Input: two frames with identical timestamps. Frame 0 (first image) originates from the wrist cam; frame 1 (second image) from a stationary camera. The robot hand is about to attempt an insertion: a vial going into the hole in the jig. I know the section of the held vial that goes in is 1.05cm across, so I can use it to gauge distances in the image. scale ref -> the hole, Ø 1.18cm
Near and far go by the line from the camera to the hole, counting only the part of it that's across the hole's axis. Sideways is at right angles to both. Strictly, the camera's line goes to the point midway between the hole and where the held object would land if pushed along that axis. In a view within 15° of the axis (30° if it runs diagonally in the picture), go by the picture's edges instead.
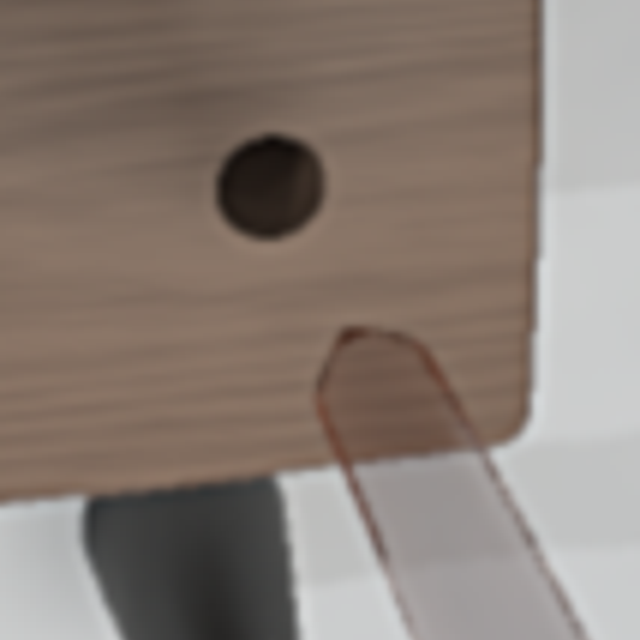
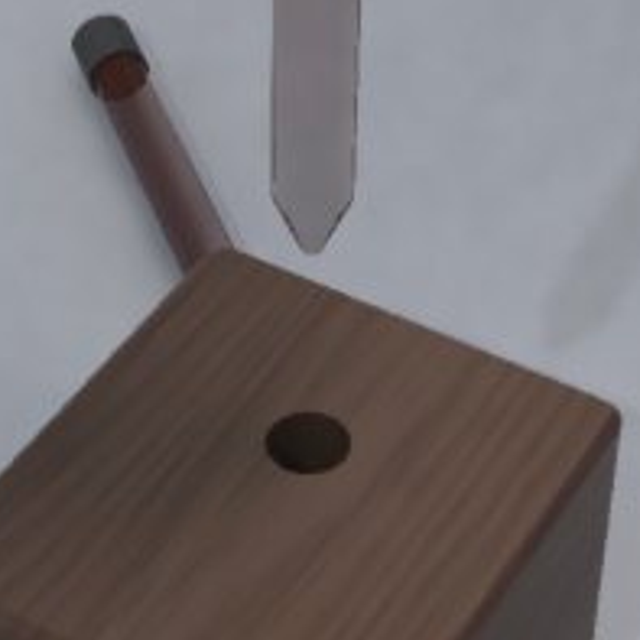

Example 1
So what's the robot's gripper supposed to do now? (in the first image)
It's lined up and straight, so guide it straight in.
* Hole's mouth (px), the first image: x=271, y=188
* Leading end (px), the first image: x=352, y=338
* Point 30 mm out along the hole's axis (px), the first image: x=336, y=316
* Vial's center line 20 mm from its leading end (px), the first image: x=411, y=458
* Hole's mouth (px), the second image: x=308, y=442
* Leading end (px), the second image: x=311, y=248
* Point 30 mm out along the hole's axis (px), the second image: x=311, y=279
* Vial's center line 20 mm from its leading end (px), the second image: x=314, y=127
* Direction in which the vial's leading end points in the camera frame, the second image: [-0.03, 0.78, 0.62]
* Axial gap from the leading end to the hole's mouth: 34.9 mm
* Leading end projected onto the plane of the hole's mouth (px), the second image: x=307, y=440
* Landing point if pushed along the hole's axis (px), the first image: x=273, y=185
